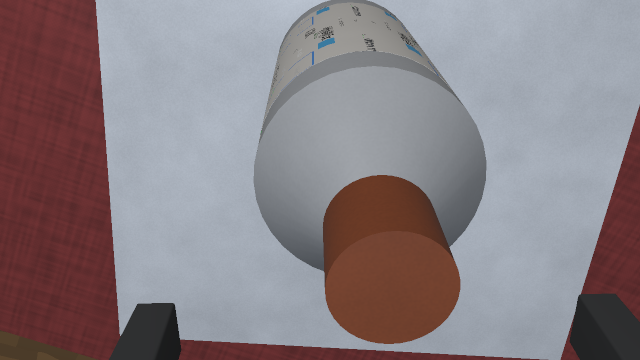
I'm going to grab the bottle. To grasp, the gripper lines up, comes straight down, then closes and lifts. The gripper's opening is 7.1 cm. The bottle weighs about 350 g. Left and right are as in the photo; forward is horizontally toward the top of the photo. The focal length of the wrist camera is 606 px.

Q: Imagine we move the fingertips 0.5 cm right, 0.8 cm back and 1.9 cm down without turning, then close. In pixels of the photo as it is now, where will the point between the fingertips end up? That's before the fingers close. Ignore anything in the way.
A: [387, 295]

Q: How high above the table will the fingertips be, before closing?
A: 17.6 cm

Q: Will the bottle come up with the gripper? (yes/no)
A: yes
